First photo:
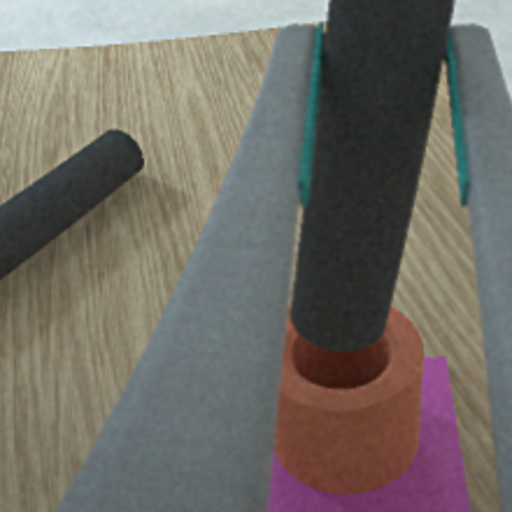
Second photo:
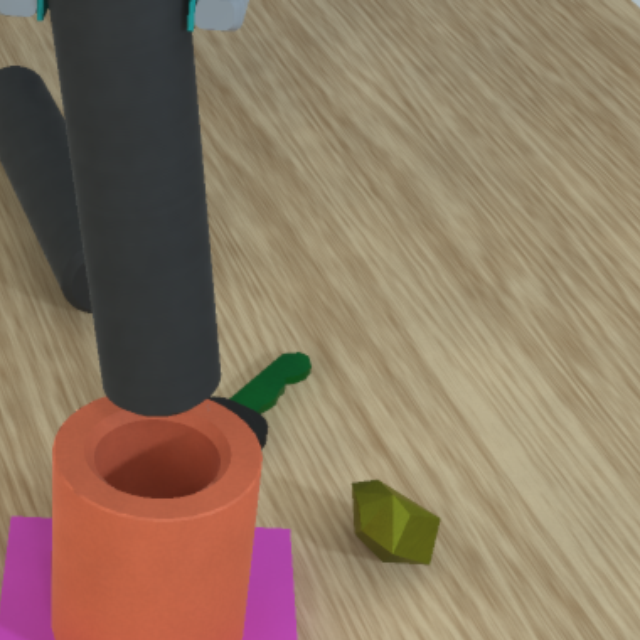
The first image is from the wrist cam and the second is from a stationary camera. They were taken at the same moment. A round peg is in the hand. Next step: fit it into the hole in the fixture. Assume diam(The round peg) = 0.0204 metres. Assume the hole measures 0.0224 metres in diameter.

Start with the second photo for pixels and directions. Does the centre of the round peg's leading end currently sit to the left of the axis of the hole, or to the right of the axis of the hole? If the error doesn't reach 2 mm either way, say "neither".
neither
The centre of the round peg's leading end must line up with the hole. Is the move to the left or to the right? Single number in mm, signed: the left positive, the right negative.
0.2
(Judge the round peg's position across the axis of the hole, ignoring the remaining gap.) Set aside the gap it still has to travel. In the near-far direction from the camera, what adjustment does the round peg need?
Move it nearer the camera.
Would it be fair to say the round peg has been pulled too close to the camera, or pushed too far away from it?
pushed
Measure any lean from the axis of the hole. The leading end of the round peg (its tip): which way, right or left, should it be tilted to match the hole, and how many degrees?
Left, 8°
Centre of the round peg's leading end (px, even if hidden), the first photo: x=337, y=322
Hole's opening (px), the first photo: x=340, y=348
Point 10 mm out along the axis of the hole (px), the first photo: x=339, y=322
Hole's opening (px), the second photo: x=157, y=450
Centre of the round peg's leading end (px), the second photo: x=162, y=387
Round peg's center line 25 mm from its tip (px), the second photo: x=148, y=264
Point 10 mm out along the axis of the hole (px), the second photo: x=160, y=405
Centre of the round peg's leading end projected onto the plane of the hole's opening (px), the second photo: x=159, y=443
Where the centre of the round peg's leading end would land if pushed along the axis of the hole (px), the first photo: x=339, y=355
